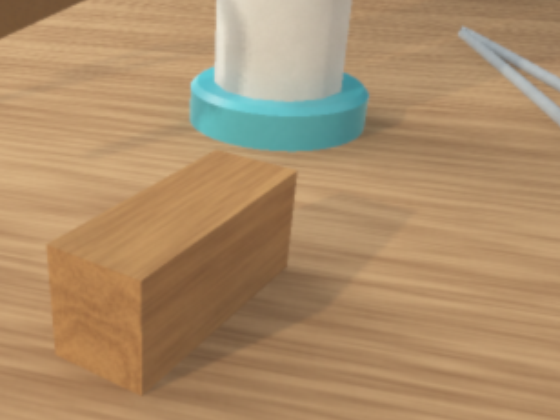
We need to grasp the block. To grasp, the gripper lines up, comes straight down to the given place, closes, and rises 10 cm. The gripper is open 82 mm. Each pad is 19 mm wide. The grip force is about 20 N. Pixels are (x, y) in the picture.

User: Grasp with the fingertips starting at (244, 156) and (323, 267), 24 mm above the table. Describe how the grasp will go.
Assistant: A finger catches its edge, and pushes it aside.
